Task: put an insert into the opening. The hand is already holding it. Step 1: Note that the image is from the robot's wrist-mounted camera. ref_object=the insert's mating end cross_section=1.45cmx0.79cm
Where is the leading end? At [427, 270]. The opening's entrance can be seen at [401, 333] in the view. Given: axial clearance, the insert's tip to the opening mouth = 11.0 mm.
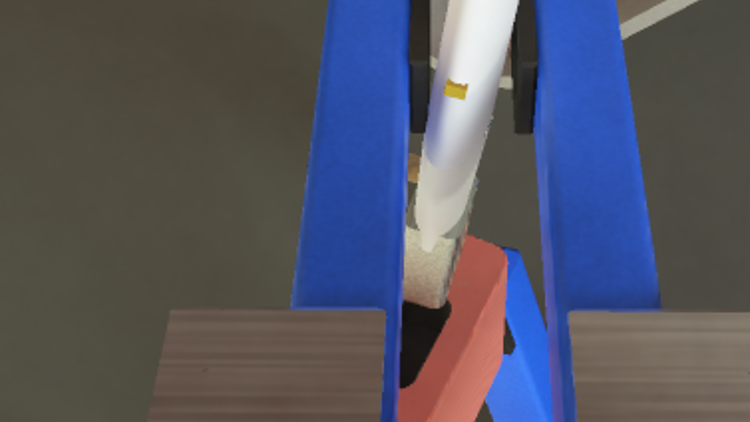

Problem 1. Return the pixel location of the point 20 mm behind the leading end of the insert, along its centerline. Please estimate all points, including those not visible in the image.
[450, 162]

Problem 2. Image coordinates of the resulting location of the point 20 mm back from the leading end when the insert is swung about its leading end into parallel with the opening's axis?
[425, 180]

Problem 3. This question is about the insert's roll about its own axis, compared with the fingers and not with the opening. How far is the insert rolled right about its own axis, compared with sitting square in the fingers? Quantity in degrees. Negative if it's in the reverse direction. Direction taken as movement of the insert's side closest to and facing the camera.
-13

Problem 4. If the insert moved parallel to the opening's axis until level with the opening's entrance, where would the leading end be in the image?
[428, 313]

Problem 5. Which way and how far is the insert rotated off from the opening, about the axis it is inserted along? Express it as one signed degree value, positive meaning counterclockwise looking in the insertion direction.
+11°

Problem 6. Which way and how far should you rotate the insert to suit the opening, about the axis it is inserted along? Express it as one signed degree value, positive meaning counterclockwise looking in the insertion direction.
-11°

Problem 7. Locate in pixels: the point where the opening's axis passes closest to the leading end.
[399, 289]

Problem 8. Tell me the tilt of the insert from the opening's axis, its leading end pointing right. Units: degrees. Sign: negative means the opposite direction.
-10

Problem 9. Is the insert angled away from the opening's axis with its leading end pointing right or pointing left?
Left

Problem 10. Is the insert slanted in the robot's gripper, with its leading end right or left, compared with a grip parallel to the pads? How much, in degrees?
9 degrees left

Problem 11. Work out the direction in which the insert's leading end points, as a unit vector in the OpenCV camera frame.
[-0.17, 0.84, 0.52]

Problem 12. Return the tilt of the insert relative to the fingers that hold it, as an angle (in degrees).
100

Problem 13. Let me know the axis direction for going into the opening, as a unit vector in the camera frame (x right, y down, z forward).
[-0.01, 0.74, 0.67]

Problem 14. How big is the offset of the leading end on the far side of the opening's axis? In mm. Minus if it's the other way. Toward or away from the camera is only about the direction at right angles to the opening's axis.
3.1

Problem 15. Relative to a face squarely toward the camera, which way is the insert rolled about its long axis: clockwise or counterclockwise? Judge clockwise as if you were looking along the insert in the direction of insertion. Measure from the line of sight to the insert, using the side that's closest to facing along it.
Clockwise

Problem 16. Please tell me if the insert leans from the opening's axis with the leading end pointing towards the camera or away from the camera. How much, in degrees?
10 degrees towards

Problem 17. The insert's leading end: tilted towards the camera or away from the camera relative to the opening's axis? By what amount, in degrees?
10 degrees towards
